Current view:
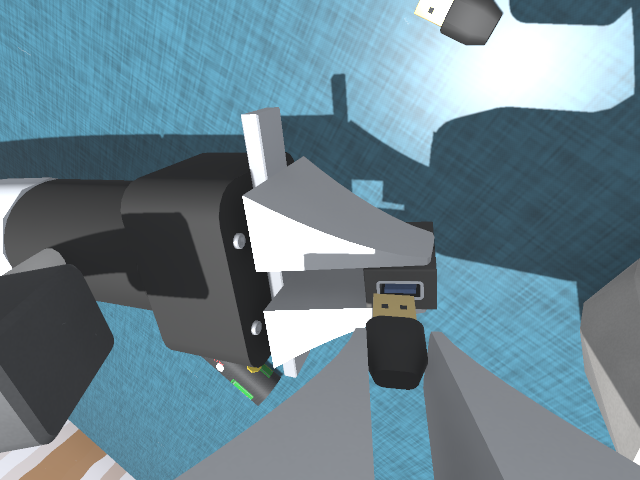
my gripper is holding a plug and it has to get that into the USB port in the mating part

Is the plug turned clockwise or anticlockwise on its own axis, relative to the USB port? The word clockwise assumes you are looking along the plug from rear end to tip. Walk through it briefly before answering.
Across its tip, its midline runs from [373, 298] to [413, 301]
Matched to the USB port, that would run from [373, 300] to [413, 299]
So it's rolled about 7° clockwise
So: clockwise
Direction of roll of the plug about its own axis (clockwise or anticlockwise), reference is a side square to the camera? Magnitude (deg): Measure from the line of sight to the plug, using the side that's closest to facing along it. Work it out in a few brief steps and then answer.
Across its tip, its midline runs from [373, 298] to [413, 301]
Square to the camera, that would run from [373, 300] to [413, 299]
So it's rolled about 6° clockwise
So: 6° clockwise
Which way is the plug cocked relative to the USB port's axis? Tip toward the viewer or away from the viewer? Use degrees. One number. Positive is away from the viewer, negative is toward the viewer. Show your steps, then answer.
If it were straight, the plug would be seen about 35° from end-on
It's seen about 40° from end-on
Its rear end leans 40 - 35 = 5° away from the viewer, so its tip points toward the viewer
So: -5
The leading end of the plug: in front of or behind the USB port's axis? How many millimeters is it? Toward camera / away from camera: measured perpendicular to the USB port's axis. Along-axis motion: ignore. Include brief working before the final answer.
Tip at [393, 300], USB port at [399, 290]
Gap along the axis ≈ 3.3 mm
Pushed straight in, it lands at [393, 293]
Its miss has a component of 4.3 px away from the viewer
Scale that way ≈ 2.72 px/mm
Offset = 4.3 / 2.72 = 1.6 mm
So: 1.6 mm behind
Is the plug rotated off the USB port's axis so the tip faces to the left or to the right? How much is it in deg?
5° left
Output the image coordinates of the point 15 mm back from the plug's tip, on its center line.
[394, 336]
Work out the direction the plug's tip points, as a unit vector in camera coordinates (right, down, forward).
[0.14, -0.51, 0.85]
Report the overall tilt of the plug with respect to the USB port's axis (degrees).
7
